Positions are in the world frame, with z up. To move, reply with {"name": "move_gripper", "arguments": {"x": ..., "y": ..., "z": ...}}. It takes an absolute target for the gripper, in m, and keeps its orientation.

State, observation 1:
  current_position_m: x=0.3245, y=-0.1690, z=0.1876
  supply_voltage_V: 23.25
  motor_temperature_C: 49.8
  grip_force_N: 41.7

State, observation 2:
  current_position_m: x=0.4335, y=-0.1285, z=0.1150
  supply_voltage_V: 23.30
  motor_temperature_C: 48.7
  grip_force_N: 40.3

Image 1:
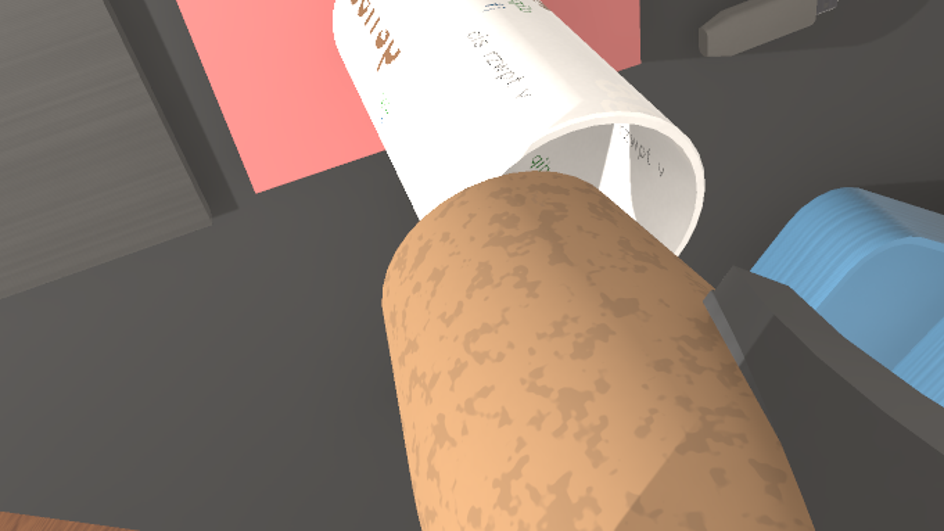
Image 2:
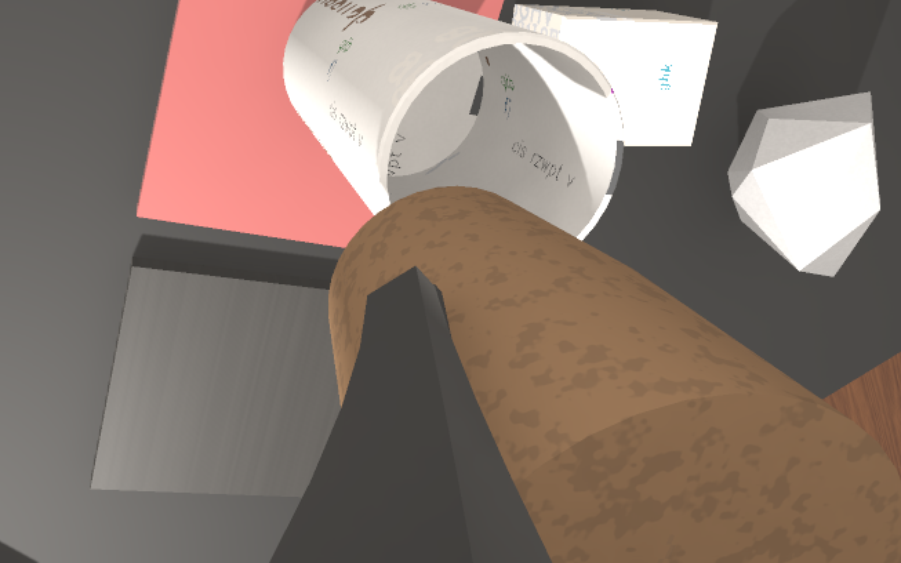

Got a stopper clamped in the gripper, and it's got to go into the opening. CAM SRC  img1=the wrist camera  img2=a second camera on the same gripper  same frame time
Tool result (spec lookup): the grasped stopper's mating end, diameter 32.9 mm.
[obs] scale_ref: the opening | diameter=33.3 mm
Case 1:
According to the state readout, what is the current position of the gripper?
x=0.4335, y=-0.1285, z=0.1150

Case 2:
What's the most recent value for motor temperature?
48.7 C

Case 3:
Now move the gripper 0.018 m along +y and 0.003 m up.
{"name": "move_gripper", "arguments": {"x": 0.4335, "y": -0.1105, "z": 0.1180}}

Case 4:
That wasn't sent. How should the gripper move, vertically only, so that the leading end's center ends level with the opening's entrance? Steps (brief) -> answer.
Now at x=0.4335, y=-0.1285, z=0.1150
Move by x=0.0000, y=0.0000, z=-0.0125
x: 0.4335 + 0.0000 = 0.4335
y: -0.1285 + 0.0000 = -0.1285
z: 0.1150 - 0.0125 = 0.1025
So: {"name": "move_gripper", "arguments": {"x": 0.4335, "y": -0.1285, "z": 0.1025}}
